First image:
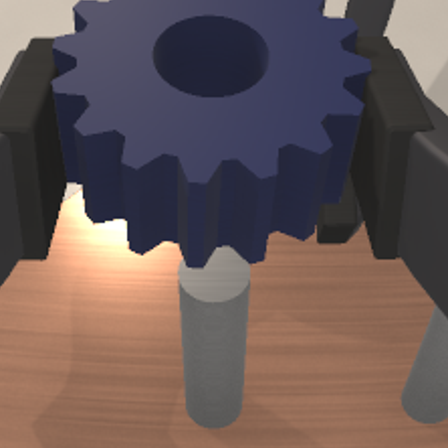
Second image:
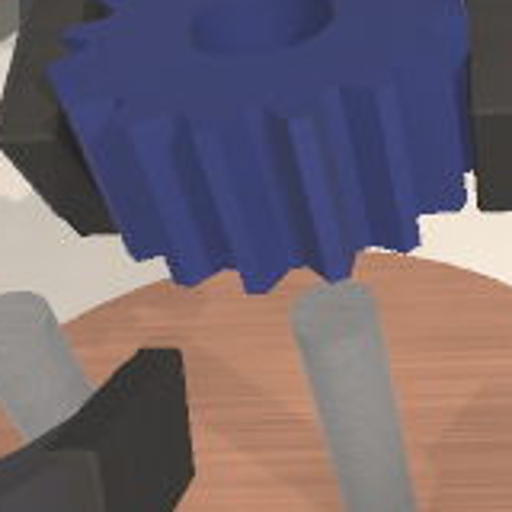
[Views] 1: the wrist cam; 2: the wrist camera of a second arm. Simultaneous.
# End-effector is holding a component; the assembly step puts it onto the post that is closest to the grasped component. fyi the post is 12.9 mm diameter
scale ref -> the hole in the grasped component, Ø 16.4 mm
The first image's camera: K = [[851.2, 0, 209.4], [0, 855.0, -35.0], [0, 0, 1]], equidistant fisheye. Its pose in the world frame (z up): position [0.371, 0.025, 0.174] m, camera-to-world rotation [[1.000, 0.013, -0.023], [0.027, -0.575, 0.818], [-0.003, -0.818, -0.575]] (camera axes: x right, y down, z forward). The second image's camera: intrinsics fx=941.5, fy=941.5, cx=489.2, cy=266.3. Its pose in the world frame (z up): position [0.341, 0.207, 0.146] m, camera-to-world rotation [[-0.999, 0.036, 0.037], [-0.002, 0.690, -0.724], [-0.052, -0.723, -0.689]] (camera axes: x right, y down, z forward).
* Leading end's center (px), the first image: (207, 146)
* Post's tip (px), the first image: (214, 272)
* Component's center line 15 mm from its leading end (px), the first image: (210, 79)
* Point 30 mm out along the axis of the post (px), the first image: (214, 160)
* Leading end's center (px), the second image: (300, 170)
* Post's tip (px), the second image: (334, 310)
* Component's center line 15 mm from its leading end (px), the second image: (271, 60)
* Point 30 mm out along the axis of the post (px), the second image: (294, 144)
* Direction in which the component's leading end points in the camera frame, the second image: [0.08, 0.76, 0.65]
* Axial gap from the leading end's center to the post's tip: 29 mm
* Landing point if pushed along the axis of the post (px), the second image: (339, 330)
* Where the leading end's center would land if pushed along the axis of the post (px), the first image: (208, 253)
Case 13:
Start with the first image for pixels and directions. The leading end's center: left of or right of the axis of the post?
Left
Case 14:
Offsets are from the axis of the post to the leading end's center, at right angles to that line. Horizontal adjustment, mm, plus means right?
1 mm
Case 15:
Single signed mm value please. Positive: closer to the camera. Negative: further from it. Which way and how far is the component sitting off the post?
-4
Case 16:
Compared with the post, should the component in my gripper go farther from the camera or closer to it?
It should go closer to the camera.
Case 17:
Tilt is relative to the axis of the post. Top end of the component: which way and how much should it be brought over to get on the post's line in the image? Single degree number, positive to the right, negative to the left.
-2°
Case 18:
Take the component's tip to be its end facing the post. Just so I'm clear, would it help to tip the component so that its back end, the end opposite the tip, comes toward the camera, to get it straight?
No
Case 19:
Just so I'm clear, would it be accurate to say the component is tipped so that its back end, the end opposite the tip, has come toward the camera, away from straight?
Yes
